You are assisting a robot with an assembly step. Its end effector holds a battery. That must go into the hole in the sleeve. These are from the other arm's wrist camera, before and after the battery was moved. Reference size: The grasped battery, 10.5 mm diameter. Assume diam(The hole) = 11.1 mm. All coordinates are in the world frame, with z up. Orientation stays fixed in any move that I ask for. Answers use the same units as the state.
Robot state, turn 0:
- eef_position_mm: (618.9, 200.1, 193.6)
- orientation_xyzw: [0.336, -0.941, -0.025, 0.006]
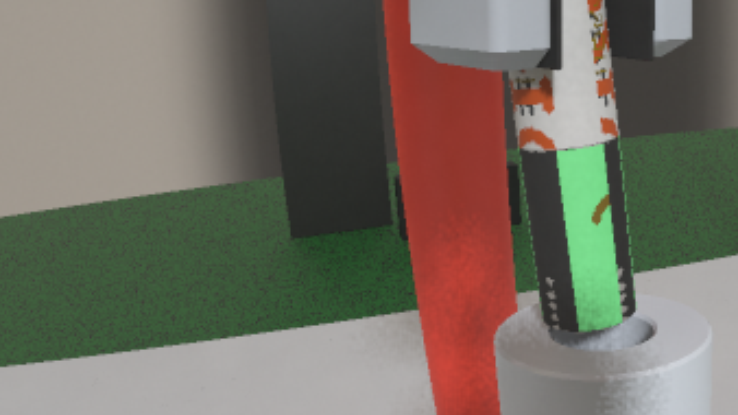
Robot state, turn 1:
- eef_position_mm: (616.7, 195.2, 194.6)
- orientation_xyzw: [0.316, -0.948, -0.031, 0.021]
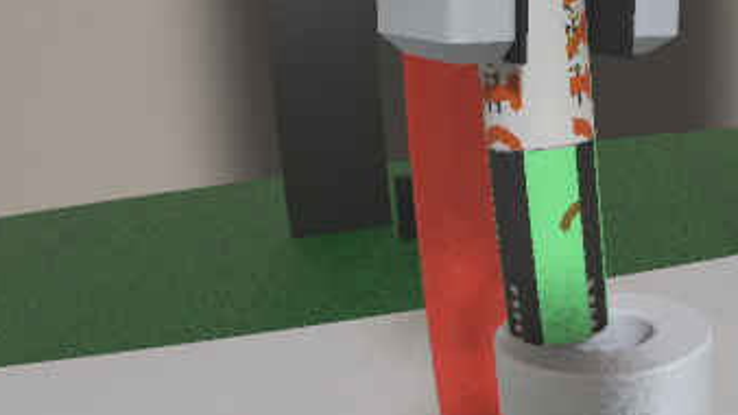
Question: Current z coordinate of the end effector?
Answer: 194.6
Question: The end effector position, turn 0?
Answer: (618.9, 200.1, 193.6)
